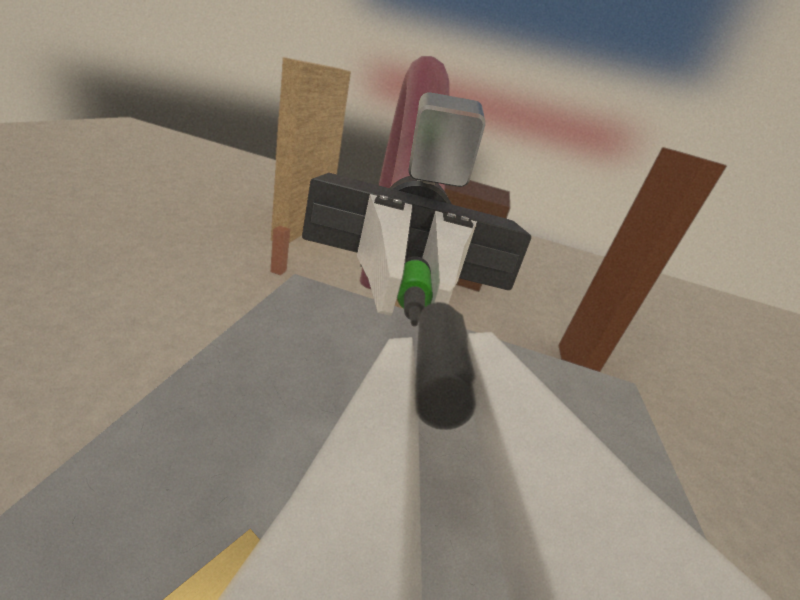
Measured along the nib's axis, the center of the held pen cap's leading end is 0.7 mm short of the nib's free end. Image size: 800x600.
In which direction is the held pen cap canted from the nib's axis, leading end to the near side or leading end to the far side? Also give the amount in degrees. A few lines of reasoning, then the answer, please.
If it were straight, the held pen cap would be seen about 25° from end-on
It's seen about 21° from end-on
Its back end leans 25 - 21 = 4° to the near side, so its leading end points to the far side
=> 4° to the far side
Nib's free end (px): (414, 323)
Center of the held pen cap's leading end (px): (438, 320)
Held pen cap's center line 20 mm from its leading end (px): (440, 346)
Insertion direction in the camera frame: [0.04, -0.37, 0.93]
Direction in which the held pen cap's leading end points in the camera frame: [0.07, -0.32, 0.95]
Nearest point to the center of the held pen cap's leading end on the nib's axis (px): (414, 324)
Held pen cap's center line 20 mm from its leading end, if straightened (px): (442, 349)
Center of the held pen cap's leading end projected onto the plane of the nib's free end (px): (438, 319)
